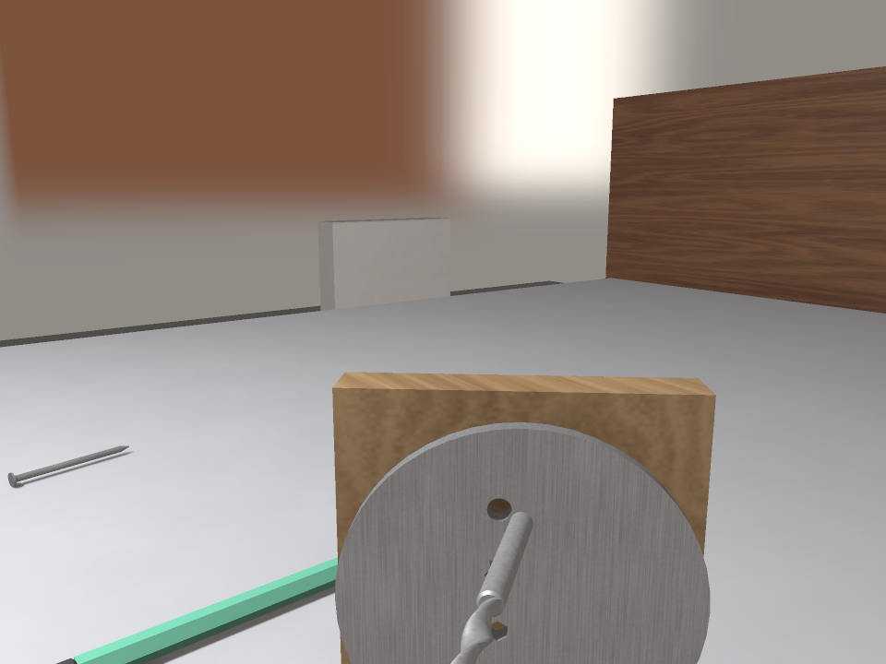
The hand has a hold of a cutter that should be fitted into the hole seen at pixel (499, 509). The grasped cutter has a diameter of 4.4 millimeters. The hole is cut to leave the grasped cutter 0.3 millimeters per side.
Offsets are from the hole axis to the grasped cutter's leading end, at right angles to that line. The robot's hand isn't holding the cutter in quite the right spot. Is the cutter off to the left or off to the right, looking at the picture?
It's off to the right.
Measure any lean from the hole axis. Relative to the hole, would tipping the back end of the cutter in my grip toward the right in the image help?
Yes
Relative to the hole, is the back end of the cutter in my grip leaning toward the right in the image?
No
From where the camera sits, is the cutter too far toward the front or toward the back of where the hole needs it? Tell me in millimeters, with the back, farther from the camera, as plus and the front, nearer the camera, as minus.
-2.2 mm
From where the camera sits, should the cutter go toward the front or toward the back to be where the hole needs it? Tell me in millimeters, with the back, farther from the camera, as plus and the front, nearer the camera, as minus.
+2.2 mm
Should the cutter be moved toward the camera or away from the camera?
away from the camera
